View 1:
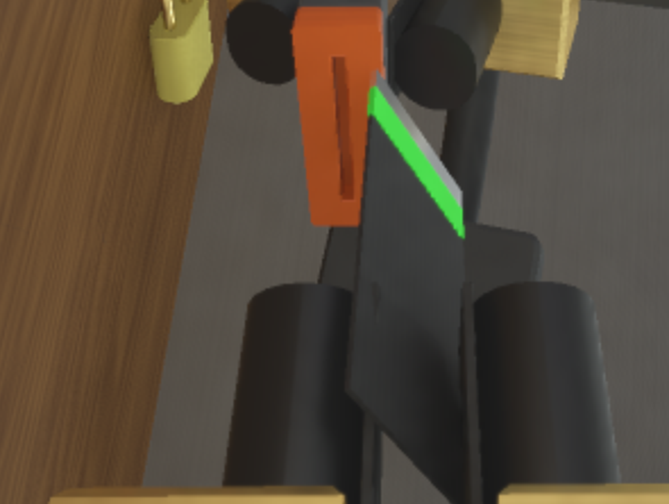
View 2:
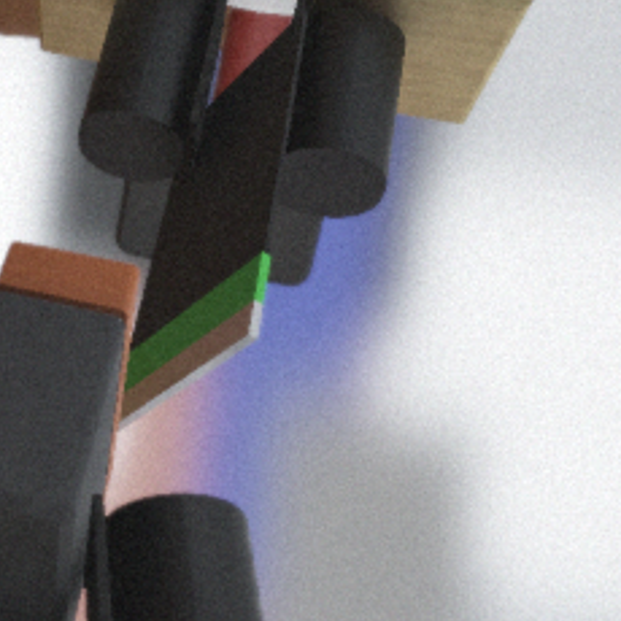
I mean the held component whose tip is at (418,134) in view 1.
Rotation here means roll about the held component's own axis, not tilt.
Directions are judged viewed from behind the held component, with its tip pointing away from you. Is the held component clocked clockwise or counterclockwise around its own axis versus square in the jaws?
counterclockwise
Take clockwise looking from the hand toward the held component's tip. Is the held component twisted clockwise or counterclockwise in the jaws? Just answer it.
counterclockwise
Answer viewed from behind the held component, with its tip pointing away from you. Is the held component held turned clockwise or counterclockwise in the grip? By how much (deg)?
counterclockwise, 29°
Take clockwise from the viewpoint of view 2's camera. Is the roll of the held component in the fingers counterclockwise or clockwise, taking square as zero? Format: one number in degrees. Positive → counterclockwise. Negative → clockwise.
-29
